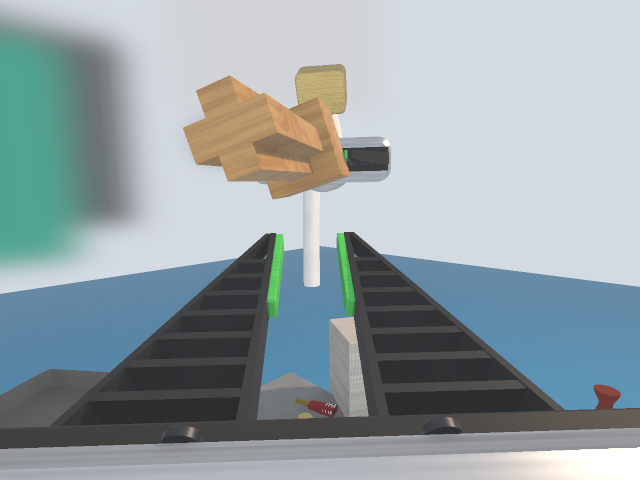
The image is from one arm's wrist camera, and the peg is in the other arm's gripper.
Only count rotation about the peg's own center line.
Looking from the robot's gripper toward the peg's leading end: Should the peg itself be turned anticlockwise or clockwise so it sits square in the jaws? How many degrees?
17.1° anticlockwise

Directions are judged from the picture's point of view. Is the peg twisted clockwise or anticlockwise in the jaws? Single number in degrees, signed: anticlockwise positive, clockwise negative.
17.1
